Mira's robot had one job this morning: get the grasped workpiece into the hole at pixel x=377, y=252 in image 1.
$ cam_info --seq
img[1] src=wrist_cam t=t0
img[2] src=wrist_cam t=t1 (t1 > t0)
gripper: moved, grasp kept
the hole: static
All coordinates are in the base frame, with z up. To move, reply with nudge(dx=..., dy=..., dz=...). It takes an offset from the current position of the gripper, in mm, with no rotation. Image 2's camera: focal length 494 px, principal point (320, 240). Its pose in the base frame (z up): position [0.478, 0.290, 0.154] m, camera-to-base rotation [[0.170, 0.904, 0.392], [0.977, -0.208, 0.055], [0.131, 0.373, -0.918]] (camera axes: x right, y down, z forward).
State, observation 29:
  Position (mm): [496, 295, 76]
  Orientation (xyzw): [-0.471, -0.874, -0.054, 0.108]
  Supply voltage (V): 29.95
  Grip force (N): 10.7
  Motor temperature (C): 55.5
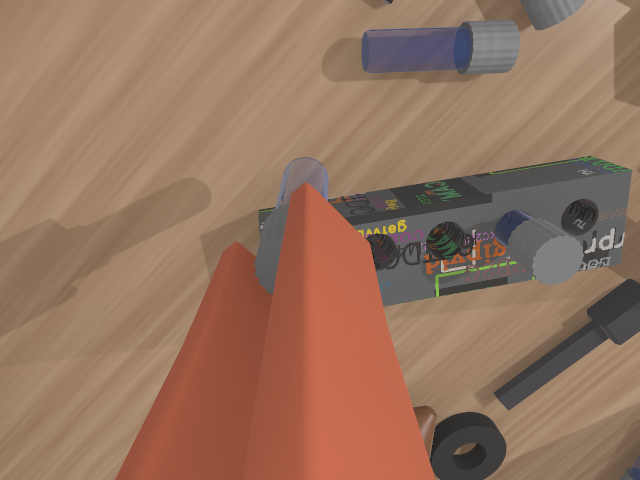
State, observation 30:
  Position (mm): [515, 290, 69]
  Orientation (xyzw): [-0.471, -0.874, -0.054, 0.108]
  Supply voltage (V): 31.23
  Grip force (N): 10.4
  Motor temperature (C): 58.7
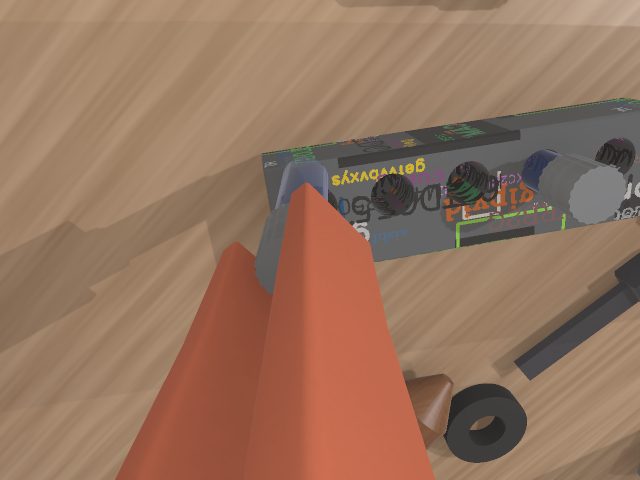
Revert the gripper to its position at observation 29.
nudge(dx=-19, dy=5, dz=7)

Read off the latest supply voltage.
31.23 V

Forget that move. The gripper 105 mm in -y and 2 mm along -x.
nudge(dx=-2, dy=-105, dz=0)
